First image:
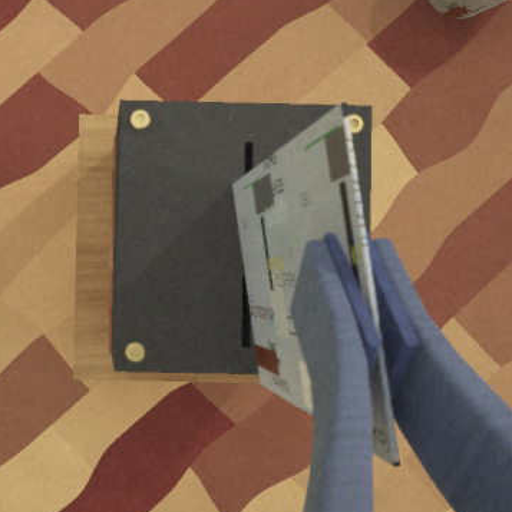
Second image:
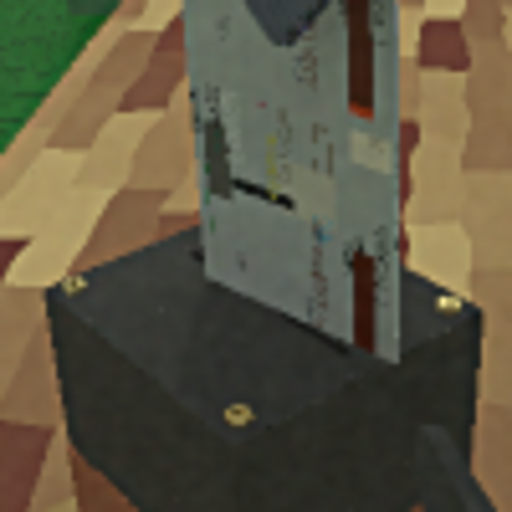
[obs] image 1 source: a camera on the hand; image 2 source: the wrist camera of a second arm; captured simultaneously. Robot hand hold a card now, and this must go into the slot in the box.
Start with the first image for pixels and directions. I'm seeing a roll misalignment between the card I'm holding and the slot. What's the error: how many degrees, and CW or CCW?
9° CCW
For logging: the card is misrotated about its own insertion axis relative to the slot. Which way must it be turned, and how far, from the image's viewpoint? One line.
clockwise 9 degrees
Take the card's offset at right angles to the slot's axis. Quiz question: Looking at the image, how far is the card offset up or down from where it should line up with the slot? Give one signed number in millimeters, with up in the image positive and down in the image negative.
-10.5 mm
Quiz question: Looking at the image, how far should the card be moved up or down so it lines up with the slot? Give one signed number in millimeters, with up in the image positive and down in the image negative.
+10.5 mm
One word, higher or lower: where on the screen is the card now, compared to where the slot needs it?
lower
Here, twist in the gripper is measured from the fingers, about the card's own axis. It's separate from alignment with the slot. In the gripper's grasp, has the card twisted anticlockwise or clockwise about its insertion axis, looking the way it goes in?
Anticlockwise
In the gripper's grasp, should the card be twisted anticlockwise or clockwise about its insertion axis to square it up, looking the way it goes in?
Clockwise
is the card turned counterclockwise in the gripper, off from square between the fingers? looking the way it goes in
yes
